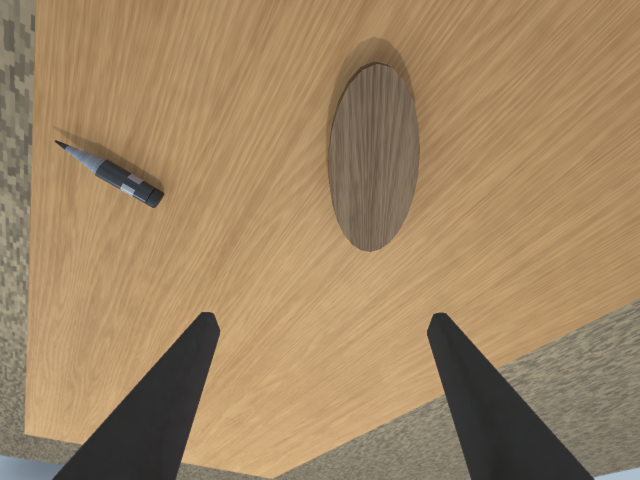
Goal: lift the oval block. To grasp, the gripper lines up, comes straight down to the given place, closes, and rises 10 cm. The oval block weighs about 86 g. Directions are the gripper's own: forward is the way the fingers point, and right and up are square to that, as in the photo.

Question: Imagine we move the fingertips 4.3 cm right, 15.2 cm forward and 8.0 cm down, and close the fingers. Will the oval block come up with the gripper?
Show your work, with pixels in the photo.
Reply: Open fingertips: (316, 247) and (410, 247)
Their height above the table: 0.7 cm
Way in: clear.
The fingers overlap it by 0.7 cm from their tips.
They meet a corner or a slope.
That's too steep for friction to hold.
Answer: No.
